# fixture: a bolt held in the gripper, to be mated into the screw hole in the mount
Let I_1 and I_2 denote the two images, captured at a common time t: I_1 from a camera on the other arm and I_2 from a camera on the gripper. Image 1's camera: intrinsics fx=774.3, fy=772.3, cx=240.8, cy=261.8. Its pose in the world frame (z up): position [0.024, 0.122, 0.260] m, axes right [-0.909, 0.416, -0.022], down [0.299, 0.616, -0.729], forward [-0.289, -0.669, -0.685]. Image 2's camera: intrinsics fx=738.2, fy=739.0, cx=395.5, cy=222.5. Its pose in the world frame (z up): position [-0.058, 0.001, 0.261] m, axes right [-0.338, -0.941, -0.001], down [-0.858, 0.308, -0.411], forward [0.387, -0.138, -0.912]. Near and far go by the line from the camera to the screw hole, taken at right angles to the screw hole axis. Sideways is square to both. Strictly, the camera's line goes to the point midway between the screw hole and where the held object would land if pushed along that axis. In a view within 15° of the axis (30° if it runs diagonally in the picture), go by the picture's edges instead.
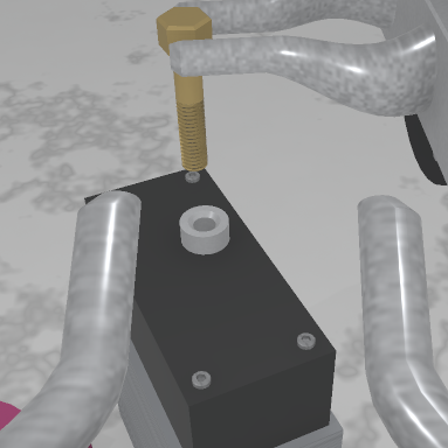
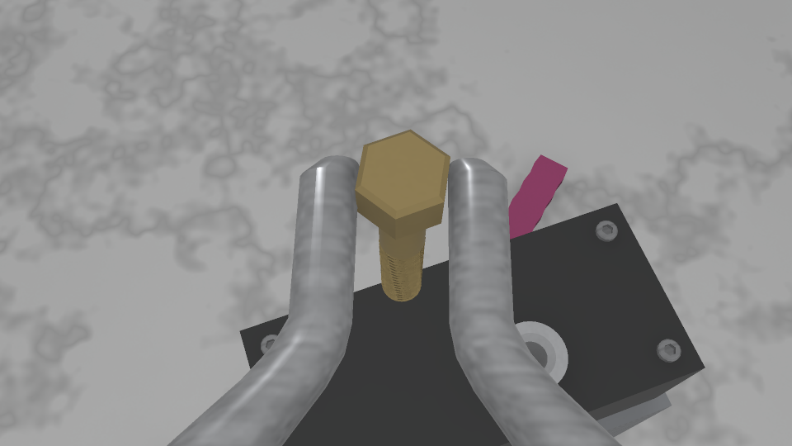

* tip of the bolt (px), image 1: (194, 164)
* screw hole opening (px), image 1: (204, 220)
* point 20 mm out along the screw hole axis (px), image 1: (200, 162)
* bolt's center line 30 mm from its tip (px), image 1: (185, 39)
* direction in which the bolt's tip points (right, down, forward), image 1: [0.02, 0.73, 0.68]
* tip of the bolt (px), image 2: (401, 283)
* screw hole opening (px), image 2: (532, 355)
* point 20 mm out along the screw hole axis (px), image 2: (552, 326)
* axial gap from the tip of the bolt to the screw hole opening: 38.2 mm
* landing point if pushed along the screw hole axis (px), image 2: (400, 349)
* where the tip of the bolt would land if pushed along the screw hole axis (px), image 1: (204, 285)
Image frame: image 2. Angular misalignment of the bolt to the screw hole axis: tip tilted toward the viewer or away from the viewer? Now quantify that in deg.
0°
